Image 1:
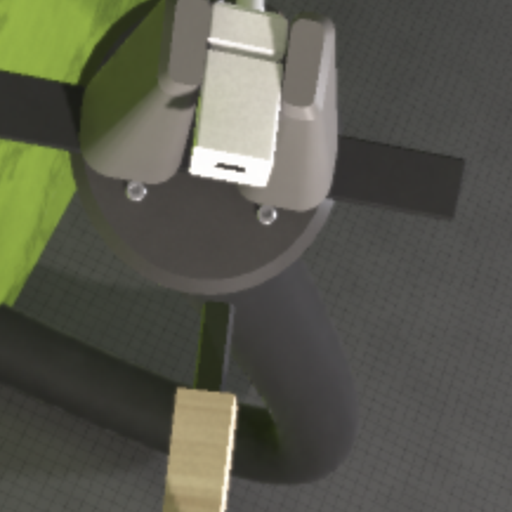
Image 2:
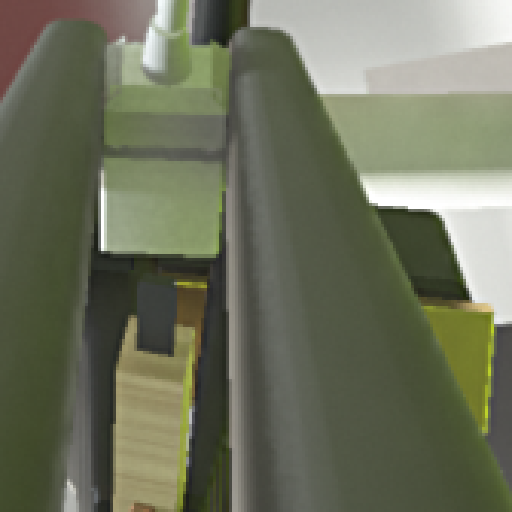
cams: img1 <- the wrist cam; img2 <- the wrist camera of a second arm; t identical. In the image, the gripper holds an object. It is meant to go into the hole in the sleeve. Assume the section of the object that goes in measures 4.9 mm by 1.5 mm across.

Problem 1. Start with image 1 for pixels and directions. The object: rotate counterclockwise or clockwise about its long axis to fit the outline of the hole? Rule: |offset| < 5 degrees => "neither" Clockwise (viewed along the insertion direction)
clockwise
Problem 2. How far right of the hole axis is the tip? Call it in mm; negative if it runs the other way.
+0.6
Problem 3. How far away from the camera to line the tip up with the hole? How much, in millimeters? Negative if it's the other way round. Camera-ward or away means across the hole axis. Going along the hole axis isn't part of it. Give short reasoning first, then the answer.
Image 1: tip at (218, 303), hole at (230, 167)
Image 2: tip at (159, 279), hole at (160, 219)
Let g be the gap along the axis, d the offset away from image 1's camera, and s the offset to the right in image 1
s ≈ 0.6 mm
In image 1 it looks 18.4 mm out along the axis: 0.9 g + 0.44 d = 18.4
In image 2 it looks 7.0 mm out along the axis: 0.61 g + 0.79 d - 0.05 s = 7.0
Solving: g = 25.9 mm, d = -11.1 mm
Answer: +11.1
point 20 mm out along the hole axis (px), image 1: (216, 291)
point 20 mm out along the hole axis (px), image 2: (155, 330)
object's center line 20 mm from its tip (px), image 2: (154, 375)
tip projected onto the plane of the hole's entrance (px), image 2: (165, 140)
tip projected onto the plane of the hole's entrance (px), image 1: (238, 133)
